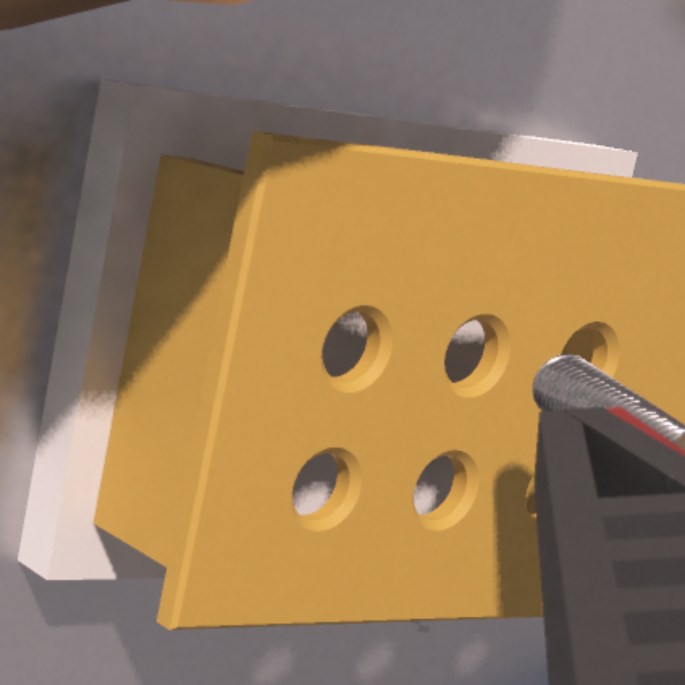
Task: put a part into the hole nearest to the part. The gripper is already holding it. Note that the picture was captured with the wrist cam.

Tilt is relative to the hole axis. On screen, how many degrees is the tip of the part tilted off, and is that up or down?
8°, up

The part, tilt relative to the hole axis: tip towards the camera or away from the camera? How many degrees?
21 degrees away

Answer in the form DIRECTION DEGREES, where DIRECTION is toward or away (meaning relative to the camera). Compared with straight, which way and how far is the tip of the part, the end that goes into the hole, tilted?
away 21

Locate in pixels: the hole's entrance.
(477, 356)

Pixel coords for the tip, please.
(562, 384)

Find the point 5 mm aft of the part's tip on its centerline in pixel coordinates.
(590, 404)

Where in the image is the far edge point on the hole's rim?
(501, 363)

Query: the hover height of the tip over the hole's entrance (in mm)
9.0

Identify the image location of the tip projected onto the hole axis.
(562, 384)

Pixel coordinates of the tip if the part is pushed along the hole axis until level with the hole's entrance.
(477, 356)
